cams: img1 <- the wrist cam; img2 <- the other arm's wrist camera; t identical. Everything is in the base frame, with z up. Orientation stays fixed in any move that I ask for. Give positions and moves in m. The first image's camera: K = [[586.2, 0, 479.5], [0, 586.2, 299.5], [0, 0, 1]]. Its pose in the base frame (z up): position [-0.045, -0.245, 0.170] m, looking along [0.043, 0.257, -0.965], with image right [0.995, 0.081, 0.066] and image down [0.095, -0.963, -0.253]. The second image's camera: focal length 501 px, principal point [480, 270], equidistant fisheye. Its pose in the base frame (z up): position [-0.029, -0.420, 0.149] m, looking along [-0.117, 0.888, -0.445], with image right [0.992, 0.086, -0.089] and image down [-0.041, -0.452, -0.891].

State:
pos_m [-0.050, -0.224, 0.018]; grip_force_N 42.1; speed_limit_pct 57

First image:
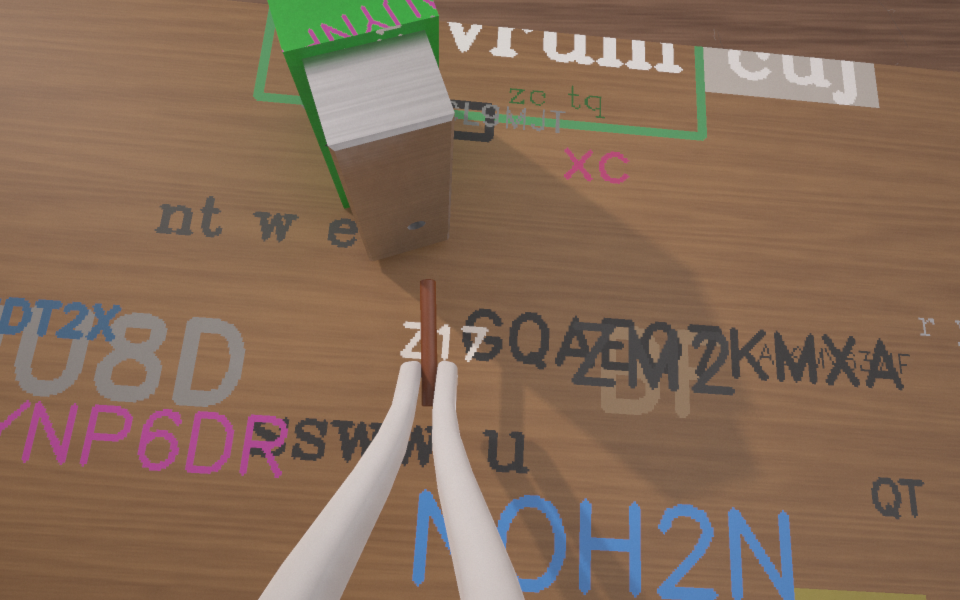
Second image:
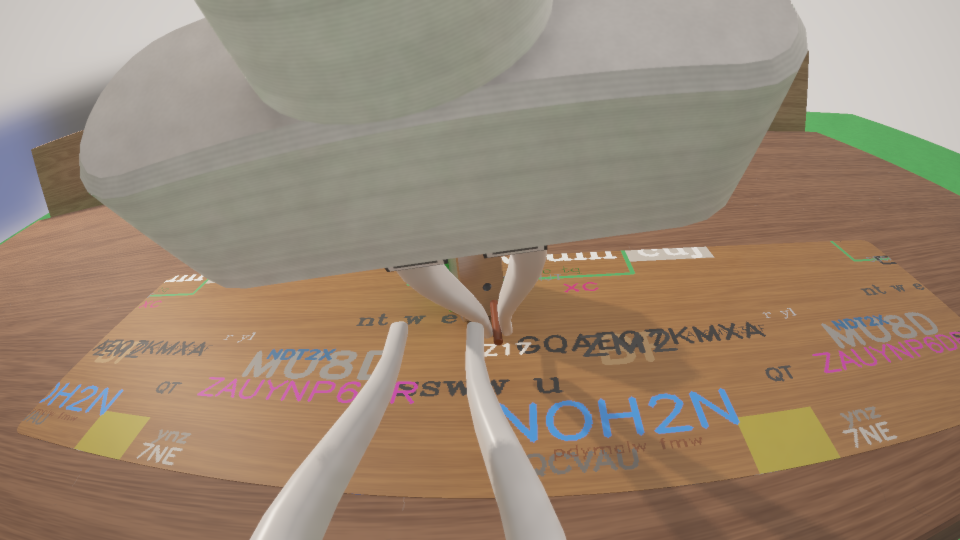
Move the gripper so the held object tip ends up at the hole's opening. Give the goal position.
[-0.054, -0.209, 0.019]
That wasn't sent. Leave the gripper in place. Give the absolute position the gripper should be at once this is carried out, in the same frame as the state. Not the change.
[-0.050, -0.224, 0.018]
